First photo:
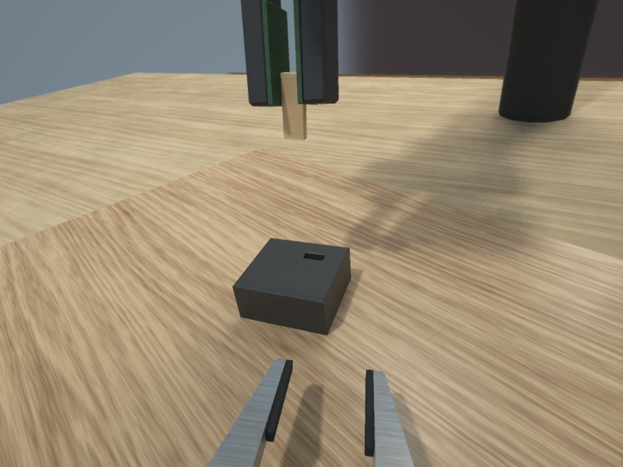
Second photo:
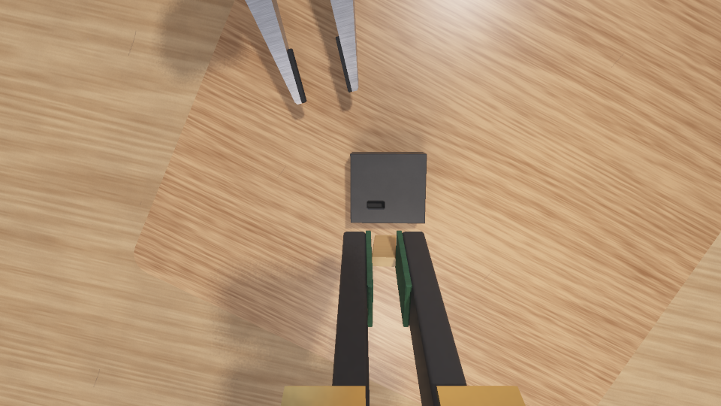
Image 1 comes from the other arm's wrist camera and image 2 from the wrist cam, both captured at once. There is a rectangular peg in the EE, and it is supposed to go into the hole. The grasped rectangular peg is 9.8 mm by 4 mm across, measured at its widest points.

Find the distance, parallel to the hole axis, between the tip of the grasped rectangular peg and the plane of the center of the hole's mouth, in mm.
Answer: 59.7 mm
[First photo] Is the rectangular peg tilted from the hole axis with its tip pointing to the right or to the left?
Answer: left
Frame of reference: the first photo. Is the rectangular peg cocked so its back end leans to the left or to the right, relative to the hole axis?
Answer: right
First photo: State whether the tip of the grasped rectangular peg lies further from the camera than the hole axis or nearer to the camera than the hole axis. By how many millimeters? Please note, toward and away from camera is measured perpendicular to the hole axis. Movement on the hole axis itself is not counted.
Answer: 5.9 mm further
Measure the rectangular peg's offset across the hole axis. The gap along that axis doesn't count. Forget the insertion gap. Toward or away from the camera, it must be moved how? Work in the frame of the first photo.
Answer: Toward the camera
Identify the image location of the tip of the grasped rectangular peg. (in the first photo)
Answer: (295, 138)
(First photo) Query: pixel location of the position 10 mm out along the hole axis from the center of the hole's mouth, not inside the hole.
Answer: (312, 239)
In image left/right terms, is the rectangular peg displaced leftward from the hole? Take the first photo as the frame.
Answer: Yes
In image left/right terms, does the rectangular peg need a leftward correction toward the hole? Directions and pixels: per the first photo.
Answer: No
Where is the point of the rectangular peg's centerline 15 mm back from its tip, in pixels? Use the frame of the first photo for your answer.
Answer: (293, 102)
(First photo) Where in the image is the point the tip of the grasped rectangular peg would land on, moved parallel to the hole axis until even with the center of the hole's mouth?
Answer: (308, 250)
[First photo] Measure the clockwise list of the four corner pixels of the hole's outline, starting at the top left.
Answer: (305, 252), (325, 254), (322, 260), (302, 257)
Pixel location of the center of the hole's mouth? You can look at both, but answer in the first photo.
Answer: (314, 256)
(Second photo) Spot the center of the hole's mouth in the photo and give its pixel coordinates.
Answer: (375, 205)
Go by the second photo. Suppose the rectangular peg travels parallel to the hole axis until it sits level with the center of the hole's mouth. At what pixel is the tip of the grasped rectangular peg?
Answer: (383, 212)
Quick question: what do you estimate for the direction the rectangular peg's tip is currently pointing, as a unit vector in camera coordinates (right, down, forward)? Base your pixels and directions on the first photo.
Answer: [0.02, 0.87, 0.49]
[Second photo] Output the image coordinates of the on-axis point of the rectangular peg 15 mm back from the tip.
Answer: (384, 251)
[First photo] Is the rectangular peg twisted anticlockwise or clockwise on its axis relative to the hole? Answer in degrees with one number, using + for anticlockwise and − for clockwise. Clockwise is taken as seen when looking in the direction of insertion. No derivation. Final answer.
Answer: 0
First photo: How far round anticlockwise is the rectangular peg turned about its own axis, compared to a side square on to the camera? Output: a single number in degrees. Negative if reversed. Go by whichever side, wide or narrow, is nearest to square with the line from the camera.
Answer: -23
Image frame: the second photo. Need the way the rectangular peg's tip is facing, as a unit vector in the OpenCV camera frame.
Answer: [0.09, -0.26, 0.96]
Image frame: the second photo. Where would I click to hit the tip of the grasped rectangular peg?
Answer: (385, 239)
